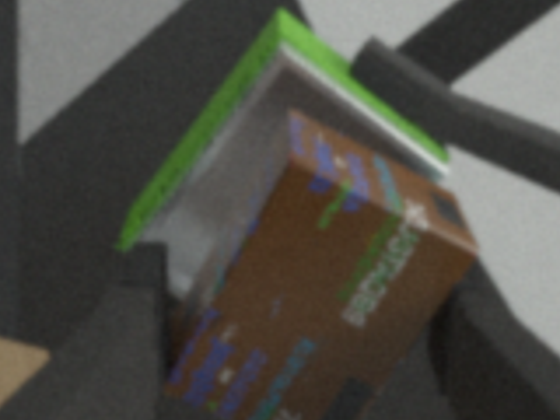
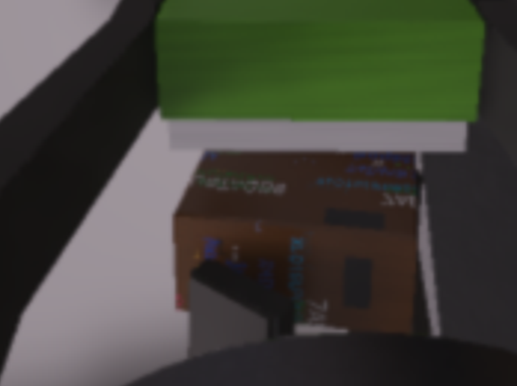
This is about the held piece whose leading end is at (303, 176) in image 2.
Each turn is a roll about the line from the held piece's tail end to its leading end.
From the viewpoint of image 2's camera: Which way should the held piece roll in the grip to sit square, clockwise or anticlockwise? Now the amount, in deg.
Clockwise, 27.3 degrees
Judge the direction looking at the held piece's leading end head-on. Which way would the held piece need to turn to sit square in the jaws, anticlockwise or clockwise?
Clockwise
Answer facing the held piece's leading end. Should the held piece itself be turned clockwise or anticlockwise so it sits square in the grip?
Clockwise
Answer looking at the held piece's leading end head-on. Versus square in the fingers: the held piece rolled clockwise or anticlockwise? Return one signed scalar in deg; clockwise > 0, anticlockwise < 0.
-27.3
